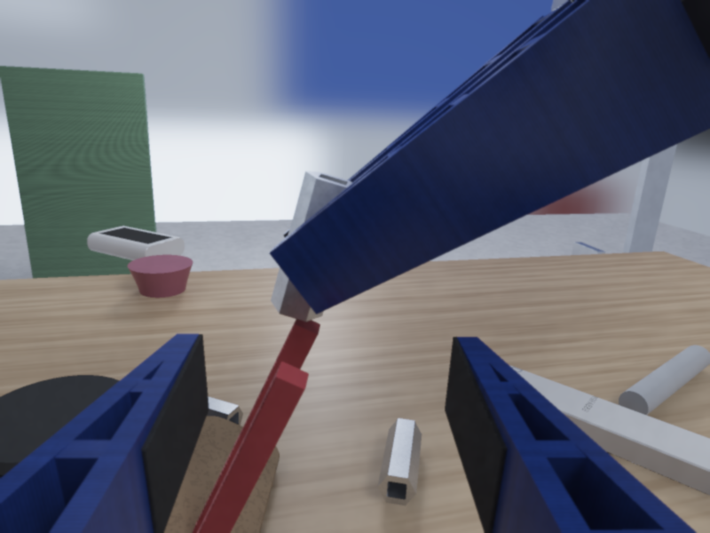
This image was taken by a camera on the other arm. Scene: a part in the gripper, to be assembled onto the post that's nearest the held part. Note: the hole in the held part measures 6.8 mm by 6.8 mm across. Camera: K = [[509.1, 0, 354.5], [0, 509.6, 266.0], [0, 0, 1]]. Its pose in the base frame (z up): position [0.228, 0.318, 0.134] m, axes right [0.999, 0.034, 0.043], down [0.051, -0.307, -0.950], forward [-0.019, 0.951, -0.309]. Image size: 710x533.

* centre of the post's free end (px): [308, 324]
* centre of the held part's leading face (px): [296, 309]
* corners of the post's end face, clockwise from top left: [298, 313], [320, 324], [318, 334], [294, 324]
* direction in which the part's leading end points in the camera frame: [-0.29, 0.91, 0.29]
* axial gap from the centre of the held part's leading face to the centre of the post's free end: 1 mm
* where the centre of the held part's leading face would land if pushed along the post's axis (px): [294, 313]

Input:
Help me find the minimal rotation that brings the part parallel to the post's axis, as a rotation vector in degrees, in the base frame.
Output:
[1, 9, 0]

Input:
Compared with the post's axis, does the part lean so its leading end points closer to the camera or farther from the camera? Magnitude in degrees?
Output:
0°

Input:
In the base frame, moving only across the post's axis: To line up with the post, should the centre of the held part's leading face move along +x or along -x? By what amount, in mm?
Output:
4 mm +x

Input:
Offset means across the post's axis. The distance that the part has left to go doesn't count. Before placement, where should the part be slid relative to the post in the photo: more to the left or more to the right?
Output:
It should be slid more to the right.

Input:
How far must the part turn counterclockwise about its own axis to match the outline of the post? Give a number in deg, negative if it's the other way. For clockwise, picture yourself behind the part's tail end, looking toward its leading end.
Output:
1

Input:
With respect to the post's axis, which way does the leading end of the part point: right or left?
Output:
right

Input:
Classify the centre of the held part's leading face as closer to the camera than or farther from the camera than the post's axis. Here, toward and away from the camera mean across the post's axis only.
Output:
farther

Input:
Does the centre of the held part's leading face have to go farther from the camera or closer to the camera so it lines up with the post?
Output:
closer
